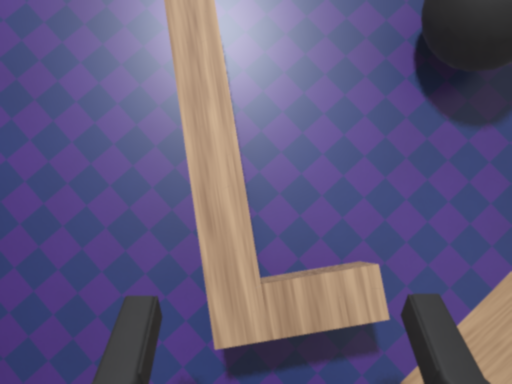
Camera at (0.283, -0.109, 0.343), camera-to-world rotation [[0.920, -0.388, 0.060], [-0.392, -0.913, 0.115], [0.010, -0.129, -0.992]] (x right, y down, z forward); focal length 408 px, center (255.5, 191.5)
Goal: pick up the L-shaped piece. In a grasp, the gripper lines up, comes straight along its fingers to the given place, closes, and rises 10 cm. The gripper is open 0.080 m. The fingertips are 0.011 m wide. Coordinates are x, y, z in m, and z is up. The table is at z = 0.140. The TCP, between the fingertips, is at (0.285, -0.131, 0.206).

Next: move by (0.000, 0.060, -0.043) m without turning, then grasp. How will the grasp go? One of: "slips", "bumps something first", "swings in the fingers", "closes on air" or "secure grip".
secure grip

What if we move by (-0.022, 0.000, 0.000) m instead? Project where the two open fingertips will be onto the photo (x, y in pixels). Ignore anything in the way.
(97, 333) and (343, 331)

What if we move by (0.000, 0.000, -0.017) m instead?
(170, 299) and (386, 297)
